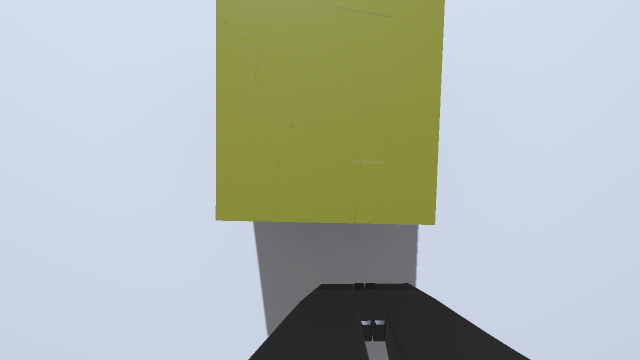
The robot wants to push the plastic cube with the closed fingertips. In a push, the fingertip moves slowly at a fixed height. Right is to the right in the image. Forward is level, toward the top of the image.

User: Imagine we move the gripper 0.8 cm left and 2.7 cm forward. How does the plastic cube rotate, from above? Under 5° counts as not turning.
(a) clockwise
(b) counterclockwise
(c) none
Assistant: c
